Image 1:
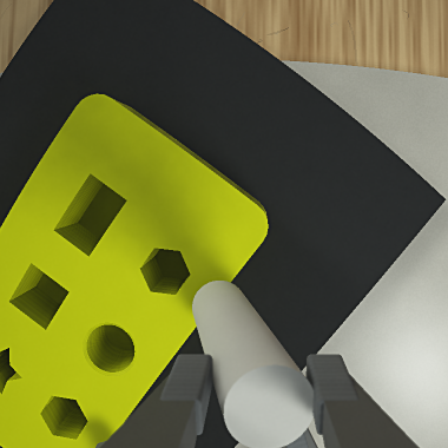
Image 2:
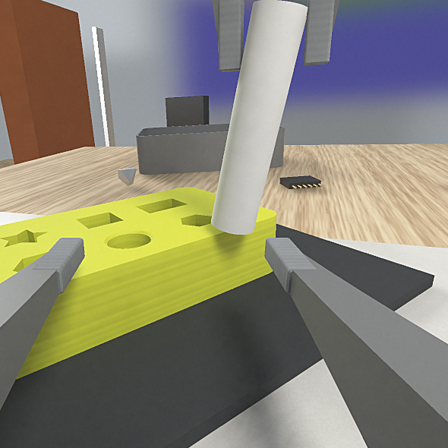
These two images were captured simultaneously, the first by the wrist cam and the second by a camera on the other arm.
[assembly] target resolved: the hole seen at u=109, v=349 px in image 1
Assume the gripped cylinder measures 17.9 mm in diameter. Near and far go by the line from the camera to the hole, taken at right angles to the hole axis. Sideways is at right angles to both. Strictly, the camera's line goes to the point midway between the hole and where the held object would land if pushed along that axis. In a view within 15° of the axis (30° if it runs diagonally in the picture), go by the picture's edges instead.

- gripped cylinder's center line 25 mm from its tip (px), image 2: (245, 166)
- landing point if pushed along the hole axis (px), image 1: (219, 304)
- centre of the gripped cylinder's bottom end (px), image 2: (232, 225)
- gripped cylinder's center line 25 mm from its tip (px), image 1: (229, 328)
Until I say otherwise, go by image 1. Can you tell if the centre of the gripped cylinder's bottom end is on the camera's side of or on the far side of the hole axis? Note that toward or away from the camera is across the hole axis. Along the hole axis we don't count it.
camera's side
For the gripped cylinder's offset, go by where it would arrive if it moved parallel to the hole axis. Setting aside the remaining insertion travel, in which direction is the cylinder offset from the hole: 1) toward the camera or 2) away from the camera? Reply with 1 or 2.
1
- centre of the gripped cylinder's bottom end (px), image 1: (219, 306)
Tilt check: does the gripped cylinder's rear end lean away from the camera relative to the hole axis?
no
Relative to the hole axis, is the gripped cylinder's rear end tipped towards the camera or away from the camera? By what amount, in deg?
6.4° towards
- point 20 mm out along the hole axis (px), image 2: (124, 191)
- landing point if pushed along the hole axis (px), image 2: (232, 231)
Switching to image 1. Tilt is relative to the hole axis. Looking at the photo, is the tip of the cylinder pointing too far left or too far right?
It's pointing too far left.
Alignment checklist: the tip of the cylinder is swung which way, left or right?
left
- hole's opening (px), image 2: (129, 239)
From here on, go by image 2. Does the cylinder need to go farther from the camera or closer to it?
Closer to the camera, by 2 mm.
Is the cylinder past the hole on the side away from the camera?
Yes
